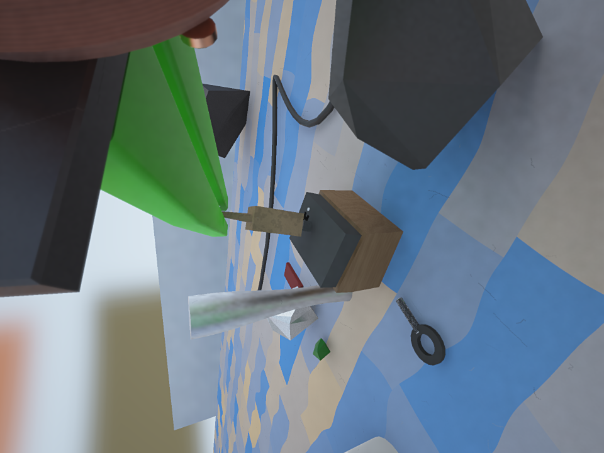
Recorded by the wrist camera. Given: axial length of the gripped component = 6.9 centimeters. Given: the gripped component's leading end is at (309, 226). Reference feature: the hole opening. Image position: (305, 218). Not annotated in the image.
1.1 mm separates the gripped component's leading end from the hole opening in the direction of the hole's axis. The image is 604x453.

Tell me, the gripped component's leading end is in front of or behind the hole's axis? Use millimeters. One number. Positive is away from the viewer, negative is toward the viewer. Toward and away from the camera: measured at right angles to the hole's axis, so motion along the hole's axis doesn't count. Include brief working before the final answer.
Tip at (309, 226), hole at (305, 218)
Gap along the axis ≈ 1.1 mm
Pushed straight in, it lands at (311, 226)
Its miss has a component of 6.6 px toward the viewer
Scale that way ≈ 0.89 px/mm
Offset = 6.6 / 0.89 = 7.4 mm
=> -7.4
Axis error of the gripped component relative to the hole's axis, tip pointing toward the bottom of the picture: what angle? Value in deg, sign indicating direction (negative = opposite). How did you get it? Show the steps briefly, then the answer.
Tip at (309, 226)
30 mm back along its center line: (257, 219)
If it were straight, that would be at (259, 221)
The difference has a component of 1.7 px toward the top of the picture
At about 1.95 px/mm, that's 1.7 / 1.95 = 0.9 mm
Its tail end leans asin(0.9 / 30) = 2° that way, so its tip points toward the bottom of the picture
=> 2
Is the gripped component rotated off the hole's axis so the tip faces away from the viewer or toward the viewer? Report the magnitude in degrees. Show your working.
If it were straight, the gripped component would be seen about 59° from end-on
It's seen about 64° from end-on
Its tail end leans 64 - 59 = 5° away from the viewer, so its tip points toward the viewer
=> 5 deg toward
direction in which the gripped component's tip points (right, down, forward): [0.89, 0.12, 0.43]
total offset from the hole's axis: 8.7 mm
